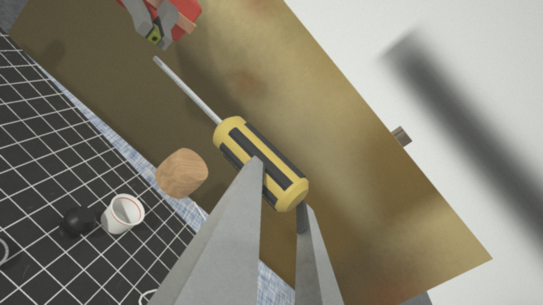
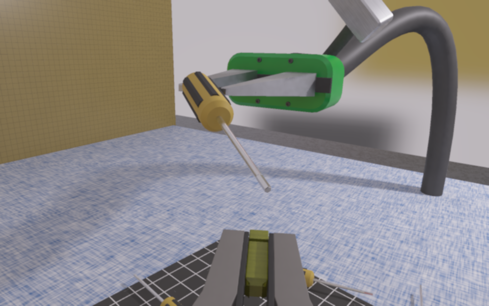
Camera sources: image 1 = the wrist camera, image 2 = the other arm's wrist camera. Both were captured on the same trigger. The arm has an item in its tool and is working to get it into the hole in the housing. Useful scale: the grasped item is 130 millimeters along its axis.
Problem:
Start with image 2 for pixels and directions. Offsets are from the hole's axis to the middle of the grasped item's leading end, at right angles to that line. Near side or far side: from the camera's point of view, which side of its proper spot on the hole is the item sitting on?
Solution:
Far side
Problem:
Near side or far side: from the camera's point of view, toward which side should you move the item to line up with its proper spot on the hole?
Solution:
Near side
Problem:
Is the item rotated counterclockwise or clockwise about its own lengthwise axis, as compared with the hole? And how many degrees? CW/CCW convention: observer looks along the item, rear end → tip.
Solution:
Unclear from this view: probably between 10° clockwise and 18° counterclockwise. A closer look or another angle would help.
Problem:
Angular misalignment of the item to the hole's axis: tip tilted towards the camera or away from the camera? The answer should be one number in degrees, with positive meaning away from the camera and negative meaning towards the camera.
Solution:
+9
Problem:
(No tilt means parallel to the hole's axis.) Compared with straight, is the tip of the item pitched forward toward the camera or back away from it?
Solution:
The tip is pitched back away from the camera.
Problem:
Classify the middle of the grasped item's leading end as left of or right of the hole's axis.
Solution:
right
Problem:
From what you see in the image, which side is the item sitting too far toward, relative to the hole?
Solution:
The right
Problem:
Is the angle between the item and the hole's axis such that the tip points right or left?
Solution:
right
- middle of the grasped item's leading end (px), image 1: (155, 58)
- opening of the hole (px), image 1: (154, 39)
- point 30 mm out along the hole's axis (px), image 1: (159, 57)
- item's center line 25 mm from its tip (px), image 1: (177, 80)
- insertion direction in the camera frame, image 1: [-0.35, -0.64, 0.69]
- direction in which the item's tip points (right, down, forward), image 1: [-0.67, -0.64, 0.37]
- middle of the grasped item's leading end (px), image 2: (268, 190)
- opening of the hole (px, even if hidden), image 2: (258, 237)
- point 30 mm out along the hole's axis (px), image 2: (261, 193)
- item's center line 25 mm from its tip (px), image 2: (247, 159)
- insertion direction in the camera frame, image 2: [-0.07, 0.42, -0.91]
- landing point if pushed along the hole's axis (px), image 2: (267, 239)
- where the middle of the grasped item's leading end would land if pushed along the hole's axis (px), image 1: (150, 37)
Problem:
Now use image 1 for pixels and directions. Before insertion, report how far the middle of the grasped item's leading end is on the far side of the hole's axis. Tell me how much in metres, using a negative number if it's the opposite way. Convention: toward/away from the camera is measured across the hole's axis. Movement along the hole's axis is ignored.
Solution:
-0.0017
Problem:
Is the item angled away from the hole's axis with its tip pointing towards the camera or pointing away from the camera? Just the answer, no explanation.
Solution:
towards
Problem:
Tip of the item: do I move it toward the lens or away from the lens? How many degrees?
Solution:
Away from the lens, 13°
